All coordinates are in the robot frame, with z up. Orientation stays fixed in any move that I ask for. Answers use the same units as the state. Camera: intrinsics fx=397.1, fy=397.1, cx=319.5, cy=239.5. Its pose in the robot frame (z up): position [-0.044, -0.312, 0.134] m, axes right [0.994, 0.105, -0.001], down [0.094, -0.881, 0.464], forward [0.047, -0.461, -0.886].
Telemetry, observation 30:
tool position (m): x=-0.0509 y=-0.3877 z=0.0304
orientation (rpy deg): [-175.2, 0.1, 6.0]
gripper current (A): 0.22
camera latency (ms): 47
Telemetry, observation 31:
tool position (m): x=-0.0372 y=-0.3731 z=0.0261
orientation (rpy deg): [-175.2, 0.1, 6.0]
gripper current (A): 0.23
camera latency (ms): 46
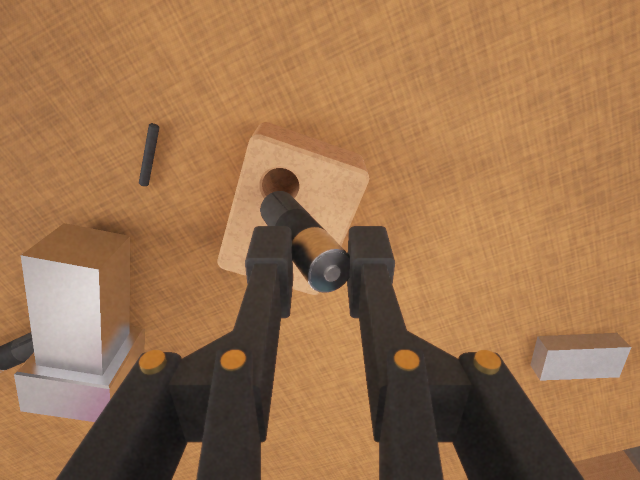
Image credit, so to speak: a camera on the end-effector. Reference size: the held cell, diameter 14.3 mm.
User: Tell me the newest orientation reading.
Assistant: [-175.2, 0.1, 6.0]
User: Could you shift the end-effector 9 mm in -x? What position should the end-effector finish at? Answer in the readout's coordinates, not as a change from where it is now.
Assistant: x=-0.0462 y=-0.3731 z=0.0261
